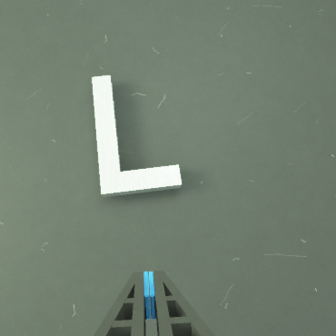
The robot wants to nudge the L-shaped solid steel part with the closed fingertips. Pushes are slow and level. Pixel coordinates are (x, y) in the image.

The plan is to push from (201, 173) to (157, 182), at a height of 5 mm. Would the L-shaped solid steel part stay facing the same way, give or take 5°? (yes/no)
no
